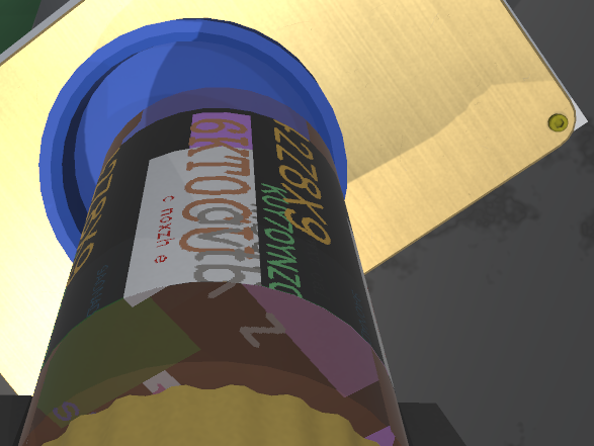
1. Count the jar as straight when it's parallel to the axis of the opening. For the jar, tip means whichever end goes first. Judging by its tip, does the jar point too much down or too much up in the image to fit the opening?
up
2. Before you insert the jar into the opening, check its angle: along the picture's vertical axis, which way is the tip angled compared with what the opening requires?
Up
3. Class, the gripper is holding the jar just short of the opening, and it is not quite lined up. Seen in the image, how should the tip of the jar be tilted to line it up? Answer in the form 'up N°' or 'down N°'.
down 17.0°
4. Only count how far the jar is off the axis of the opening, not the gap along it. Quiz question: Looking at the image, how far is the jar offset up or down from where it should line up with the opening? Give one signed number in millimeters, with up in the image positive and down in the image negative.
-1.8 mm
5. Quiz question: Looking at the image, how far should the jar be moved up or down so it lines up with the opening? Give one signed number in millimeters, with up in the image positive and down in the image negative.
+1.8 mm
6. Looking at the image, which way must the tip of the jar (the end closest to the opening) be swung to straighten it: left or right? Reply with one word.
right
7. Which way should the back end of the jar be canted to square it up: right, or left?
It should be canted left.
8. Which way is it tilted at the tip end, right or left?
left
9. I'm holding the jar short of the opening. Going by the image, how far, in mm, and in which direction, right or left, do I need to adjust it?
6.5 mm, left
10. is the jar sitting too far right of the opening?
yes
